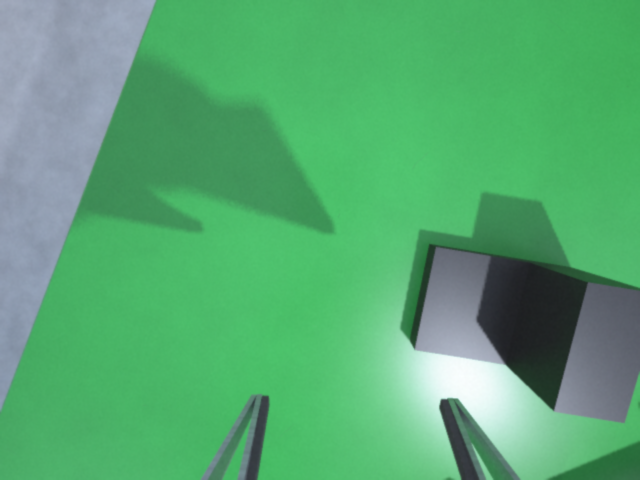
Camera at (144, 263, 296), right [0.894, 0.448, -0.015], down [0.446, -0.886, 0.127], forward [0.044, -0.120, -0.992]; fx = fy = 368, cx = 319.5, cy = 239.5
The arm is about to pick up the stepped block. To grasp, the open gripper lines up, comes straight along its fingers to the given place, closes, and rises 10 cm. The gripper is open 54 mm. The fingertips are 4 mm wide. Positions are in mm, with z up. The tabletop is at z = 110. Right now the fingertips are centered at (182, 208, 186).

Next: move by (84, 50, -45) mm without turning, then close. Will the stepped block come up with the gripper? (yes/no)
yes

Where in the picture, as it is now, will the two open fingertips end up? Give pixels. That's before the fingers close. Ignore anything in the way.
(508, 328) and (633, 330)
